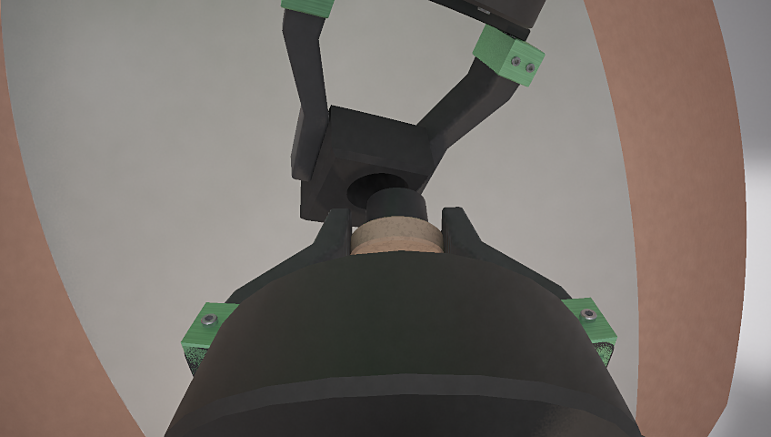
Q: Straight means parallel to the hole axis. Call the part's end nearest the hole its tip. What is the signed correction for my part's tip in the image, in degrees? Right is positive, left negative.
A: -5.6°
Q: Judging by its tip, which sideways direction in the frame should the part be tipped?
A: Left
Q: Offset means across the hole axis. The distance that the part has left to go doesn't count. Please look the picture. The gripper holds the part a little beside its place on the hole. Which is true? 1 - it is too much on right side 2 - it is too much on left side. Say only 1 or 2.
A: 1
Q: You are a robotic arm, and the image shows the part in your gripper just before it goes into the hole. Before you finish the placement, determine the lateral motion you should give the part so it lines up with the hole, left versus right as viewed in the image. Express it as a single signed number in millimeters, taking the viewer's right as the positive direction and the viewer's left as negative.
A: -7.0 mm
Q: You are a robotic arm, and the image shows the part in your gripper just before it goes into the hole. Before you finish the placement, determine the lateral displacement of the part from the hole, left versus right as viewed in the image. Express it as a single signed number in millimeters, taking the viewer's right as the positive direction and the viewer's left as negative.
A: +7.0 mm
